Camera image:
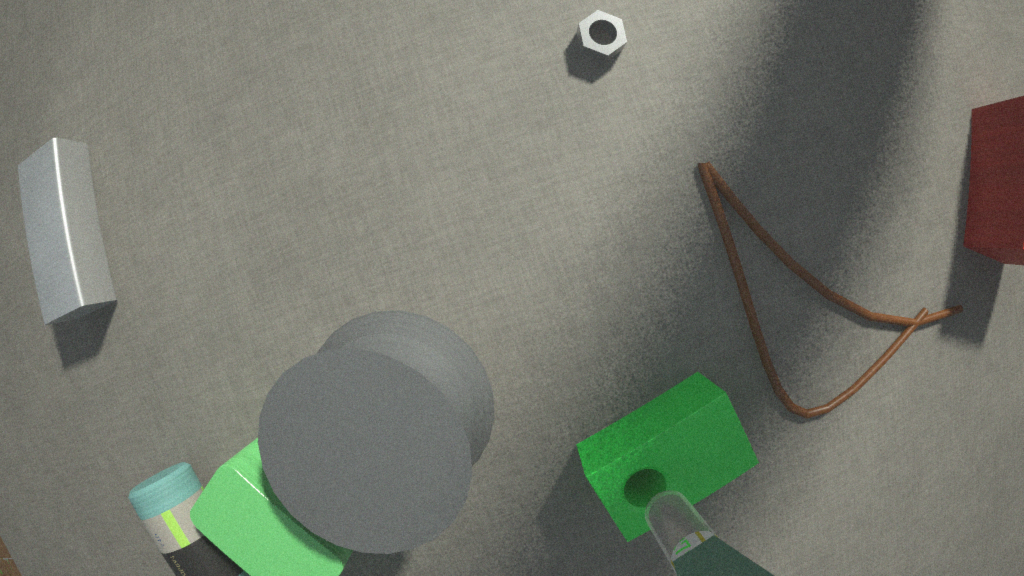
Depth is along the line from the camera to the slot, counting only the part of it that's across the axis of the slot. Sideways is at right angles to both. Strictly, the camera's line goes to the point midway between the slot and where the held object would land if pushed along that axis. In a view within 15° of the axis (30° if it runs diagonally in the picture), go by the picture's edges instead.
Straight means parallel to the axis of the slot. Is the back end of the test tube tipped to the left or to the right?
right
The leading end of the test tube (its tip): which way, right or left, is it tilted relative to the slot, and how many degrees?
Left, 3°
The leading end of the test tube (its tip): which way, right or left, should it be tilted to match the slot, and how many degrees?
Right, 3°
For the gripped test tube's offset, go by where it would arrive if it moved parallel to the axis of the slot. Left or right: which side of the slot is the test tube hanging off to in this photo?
right
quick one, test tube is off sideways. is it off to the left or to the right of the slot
to the right
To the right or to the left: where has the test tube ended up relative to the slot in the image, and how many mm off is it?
To the right, 2.7 mm
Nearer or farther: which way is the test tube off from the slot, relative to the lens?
Farther
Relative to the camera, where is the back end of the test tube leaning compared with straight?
Toward the camera
